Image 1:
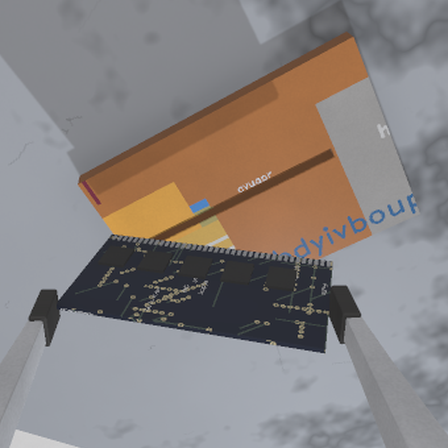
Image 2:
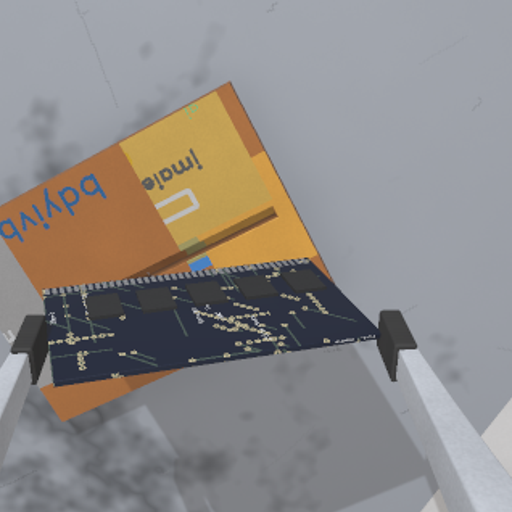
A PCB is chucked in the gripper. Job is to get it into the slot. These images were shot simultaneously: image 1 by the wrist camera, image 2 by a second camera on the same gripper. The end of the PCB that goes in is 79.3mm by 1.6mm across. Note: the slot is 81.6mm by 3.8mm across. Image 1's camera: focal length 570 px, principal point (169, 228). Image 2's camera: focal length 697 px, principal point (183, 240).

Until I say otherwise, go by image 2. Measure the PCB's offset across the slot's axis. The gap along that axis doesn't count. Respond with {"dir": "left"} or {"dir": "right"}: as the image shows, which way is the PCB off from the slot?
{"dir": "right"}
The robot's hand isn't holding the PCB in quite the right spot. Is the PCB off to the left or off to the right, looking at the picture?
It's off to the right.
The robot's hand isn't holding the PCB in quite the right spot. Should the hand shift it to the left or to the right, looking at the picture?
It should shift it to the left.
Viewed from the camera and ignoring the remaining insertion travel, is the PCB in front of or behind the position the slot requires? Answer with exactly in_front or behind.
in_front
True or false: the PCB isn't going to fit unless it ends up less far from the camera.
False
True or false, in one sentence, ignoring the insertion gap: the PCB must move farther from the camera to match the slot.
True, it must move farther from the camera.
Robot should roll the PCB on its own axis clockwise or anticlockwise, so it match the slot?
anticlockwise
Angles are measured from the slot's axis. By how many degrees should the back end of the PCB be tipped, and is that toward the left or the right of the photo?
19°, toward the left.
